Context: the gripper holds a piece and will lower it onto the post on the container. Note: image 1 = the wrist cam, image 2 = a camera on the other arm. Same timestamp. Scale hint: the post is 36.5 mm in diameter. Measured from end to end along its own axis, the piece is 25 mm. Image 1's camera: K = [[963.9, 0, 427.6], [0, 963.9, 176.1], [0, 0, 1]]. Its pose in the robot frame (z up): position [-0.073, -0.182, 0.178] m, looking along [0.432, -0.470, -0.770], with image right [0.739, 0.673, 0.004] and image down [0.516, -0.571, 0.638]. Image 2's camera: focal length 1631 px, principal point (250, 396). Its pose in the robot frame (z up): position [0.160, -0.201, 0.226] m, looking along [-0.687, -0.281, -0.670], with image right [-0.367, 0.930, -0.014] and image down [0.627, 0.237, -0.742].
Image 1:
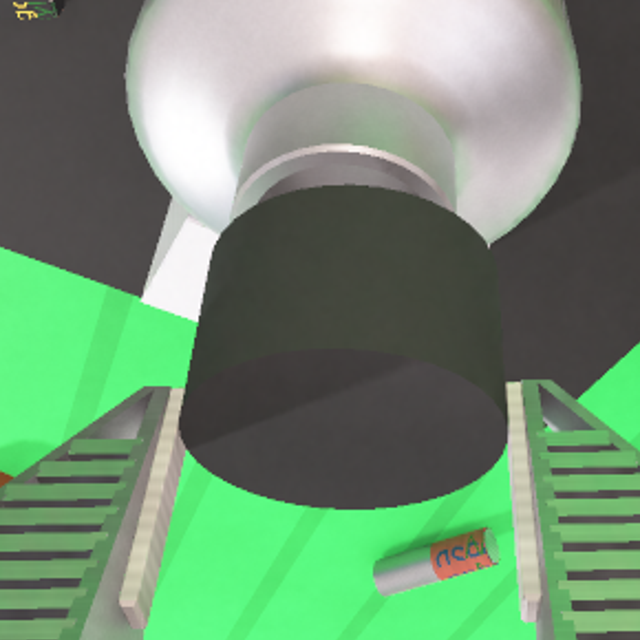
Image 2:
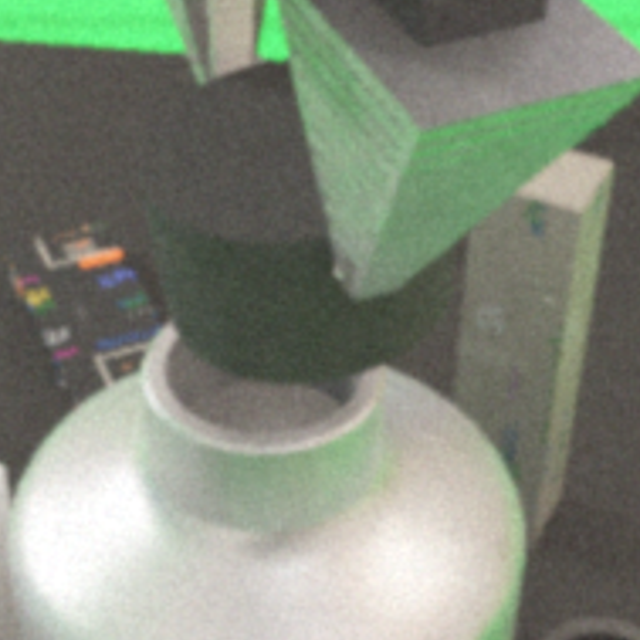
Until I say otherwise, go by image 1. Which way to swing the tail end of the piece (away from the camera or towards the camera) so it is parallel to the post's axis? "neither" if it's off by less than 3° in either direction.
towards
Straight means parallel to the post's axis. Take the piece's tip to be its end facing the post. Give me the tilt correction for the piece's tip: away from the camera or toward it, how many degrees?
Away from the camera, 7°
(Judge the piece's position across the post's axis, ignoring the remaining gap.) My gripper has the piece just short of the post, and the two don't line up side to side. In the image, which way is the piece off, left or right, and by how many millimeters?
Right, 2.2 mm
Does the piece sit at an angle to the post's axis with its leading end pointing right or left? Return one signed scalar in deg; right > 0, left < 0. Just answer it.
-1
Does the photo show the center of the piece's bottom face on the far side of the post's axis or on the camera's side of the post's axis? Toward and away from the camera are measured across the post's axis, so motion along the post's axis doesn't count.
camera's side
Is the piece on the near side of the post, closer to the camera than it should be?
Yes
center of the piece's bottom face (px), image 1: (354, 280)
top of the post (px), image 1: (343, 237)
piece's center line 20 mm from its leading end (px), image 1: (346, 404)
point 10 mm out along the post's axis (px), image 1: (339, 282)
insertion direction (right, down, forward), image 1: [0.00, -0.64, 0.77]
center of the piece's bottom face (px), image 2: (309, 285)
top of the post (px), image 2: (263, 365)
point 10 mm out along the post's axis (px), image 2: (263, 313)
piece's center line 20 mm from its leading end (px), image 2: (294, 173)
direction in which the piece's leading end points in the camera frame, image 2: [0.13, 0.71, 0.69]
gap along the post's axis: 15.5 mm
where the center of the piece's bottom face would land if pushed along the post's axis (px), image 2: (308, 367)
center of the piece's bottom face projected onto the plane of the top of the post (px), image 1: (360, 208)
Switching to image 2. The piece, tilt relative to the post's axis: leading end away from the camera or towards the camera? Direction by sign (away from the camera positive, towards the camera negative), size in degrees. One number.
2
